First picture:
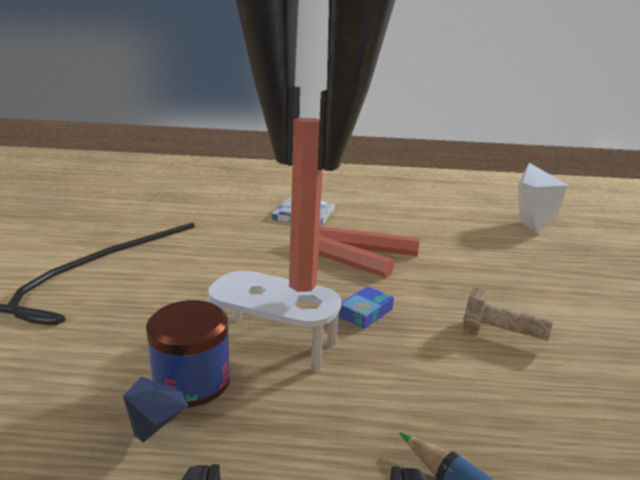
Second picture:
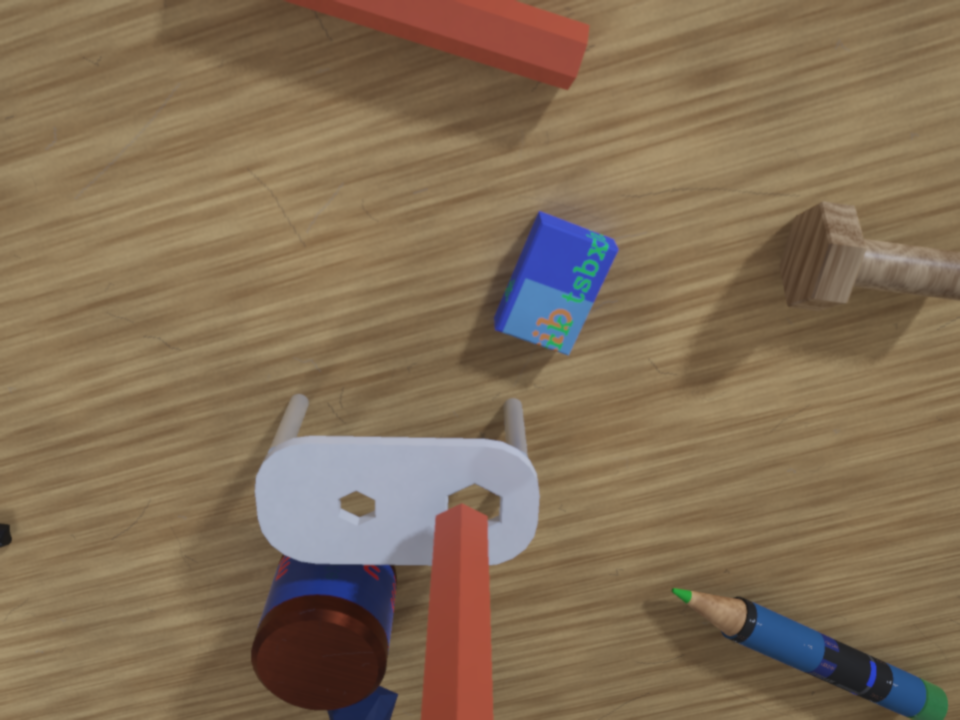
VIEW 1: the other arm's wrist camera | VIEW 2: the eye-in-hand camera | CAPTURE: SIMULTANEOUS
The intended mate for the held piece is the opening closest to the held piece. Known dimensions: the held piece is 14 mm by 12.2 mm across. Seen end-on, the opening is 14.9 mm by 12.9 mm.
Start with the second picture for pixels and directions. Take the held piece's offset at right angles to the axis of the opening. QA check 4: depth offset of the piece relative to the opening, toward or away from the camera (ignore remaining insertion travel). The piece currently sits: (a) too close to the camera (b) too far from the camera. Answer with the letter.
a

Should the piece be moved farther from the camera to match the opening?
Yes

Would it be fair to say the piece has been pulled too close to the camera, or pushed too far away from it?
pulled

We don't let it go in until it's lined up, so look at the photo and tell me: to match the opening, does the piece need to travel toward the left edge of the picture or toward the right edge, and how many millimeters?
Toward the right edge, 3.0 mm

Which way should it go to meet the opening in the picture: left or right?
Right

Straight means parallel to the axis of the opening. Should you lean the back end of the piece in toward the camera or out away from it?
away

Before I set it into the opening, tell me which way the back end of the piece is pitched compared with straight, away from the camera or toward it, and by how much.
Toward the camera by 2°
